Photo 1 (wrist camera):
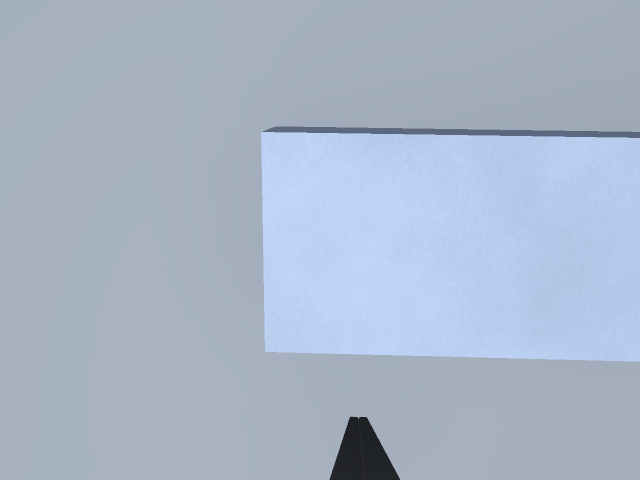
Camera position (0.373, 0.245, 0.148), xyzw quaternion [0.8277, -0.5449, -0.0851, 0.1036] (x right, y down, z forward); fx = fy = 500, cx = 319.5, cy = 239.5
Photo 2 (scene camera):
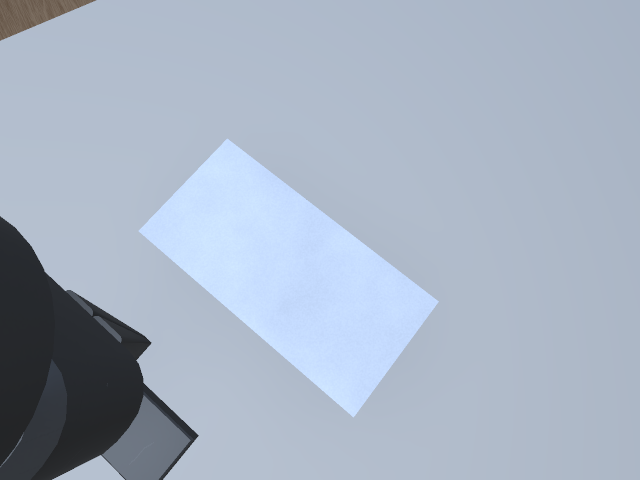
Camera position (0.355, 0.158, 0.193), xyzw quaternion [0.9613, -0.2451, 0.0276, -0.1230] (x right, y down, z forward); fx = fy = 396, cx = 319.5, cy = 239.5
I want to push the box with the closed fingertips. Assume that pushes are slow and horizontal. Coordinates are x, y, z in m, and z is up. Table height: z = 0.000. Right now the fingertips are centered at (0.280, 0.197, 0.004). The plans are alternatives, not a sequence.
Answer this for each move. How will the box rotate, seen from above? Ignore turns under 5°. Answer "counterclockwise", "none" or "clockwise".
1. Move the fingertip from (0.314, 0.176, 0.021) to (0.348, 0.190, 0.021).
none
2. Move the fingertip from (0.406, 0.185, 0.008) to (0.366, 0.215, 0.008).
counterclockwise
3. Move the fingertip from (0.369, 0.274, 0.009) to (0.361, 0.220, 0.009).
counterclockwise
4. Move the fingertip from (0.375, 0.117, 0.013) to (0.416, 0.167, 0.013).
counterclockwise
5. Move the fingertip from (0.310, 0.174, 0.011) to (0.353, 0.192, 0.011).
none
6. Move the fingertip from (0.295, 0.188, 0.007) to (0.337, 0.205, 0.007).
clockwise
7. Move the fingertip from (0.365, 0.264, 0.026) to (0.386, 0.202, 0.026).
none
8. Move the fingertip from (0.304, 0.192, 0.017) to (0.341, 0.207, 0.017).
clockwise
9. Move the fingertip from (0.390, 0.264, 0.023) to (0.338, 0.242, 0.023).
counterclockwise
